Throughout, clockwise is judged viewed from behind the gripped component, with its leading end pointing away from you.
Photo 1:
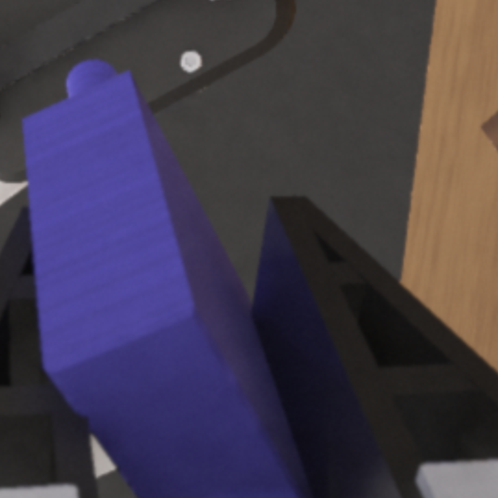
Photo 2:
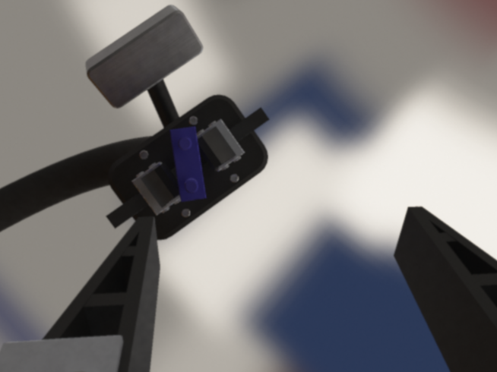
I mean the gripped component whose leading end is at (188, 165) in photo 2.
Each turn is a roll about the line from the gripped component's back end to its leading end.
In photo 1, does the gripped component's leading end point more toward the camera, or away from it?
away
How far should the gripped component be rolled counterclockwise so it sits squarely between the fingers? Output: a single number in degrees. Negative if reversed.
-27
